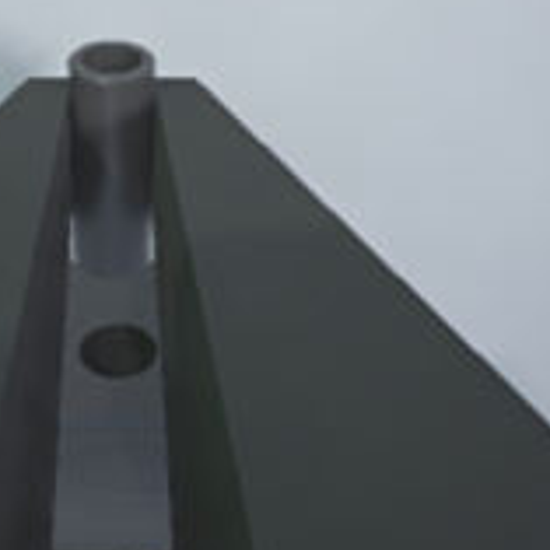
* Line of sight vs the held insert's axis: 48°
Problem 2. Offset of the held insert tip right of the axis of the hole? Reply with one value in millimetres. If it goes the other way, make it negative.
0
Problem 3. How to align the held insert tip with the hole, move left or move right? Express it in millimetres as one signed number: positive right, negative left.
0
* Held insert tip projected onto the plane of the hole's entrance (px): [118, 404]
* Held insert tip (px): [112, 253]
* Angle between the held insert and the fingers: 82°
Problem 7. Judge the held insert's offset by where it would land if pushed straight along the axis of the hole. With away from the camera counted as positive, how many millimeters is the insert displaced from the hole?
-12 mm
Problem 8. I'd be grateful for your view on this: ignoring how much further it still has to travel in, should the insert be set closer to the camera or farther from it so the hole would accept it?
farther
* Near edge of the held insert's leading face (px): [113, 279]
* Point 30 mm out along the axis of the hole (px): [112, 200]
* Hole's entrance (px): [118, 350]
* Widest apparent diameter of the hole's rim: 79 px
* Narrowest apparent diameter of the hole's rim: 54 px
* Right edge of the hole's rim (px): [157, 348]
